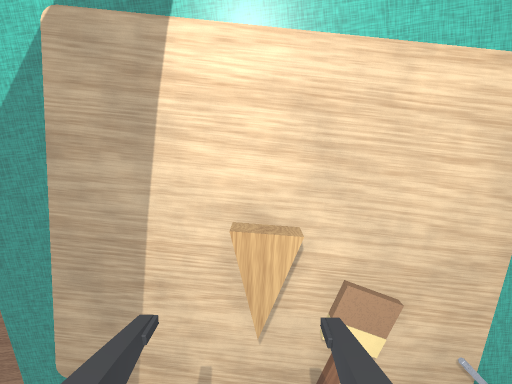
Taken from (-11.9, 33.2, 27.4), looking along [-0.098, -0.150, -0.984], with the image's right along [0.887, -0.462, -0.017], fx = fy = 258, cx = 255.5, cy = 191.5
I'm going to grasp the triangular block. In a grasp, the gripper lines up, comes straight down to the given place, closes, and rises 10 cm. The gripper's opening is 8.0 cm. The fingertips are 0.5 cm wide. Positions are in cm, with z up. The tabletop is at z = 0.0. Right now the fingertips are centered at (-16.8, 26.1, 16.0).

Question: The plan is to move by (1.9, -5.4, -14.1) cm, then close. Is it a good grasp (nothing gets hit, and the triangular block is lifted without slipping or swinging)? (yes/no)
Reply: no

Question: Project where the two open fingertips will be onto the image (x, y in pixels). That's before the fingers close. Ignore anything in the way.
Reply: (252, 264) and (327, 265)
